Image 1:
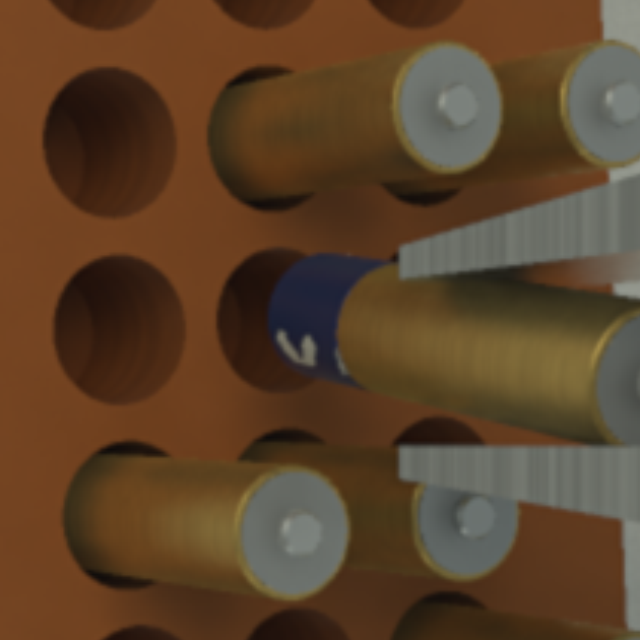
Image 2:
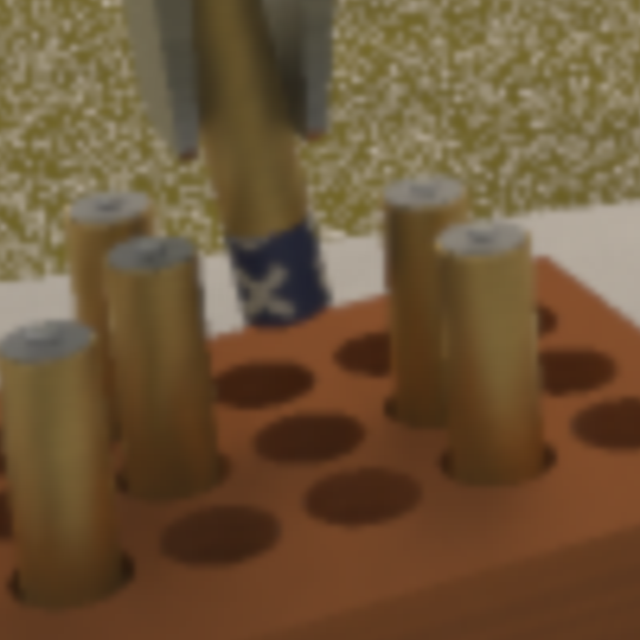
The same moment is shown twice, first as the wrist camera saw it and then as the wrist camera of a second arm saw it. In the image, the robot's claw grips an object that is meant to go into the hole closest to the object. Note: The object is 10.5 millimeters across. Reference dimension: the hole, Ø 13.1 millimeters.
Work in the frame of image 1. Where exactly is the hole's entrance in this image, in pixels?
[279, 320]

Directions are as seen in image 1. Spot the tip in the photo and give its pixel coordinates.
[321, 314]

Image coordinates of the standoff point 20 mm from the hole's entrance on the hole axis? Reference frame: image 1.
[411, 314]

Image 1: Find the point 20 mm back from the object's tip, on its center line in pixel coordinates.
[455, 341]

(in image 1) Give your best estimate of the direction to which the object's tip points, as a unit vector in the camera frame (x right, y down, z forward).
[-0.34, -0.15, 0.93]

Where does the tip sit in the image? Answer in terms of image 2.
[288, 311]

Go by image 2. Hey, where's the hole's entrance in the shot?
[309, 437]

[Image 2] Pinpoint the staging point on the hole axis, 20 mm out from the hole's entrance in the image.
[295, 275]

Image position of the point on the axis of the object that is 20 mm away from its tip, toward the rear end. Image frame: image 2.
[250, 149]

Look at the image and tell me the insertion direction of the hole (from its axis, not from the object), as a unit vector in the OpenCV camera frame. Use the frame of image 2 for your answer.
[0.06, 0.97, 0.25]

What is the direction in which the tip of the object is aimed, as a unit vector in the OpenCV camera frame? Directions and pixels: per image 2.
[0.19, 0.95, 0.24]

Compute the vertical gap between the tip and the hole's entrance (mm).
14

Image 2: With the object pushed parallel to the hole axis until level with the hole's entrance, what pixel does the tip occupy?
[298, 421]

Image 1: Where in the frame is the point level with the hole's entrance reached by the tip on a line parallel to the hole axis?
[235, 319]

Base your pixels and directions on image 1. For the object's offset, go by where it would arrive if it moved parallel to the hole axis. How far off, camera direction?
5 mm too close to the camera.

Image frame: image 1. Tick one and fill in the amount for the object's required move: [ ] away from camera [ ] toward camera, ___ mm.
Away from camera, 5 mm

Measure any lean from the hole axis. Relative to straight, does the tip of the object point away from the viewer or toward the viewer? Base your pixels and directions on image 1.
away

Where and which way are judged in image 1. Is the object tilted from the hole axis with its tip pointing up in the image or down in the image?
Up

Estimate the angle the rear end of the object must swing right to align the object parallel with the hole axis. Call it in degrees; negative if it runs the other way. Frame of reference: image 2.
8

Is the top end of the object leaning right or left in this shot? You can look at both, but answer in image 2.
Left.
